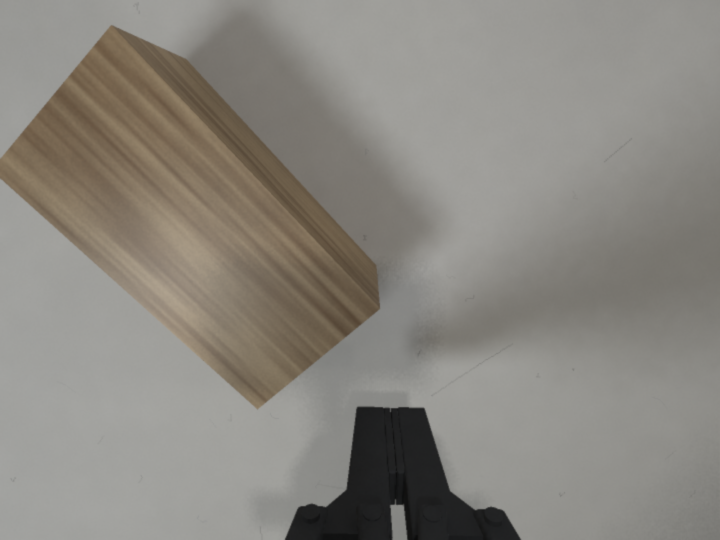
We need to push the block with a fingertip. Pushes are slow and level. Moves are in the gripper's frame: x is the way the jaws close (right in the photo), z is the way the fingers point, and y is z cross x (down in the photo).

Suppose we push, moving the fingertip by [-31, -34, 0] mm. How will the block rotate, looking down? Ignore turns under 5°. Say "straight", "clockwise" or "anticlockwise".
straight

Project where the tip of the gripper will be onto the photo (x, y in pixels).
[299, 334]
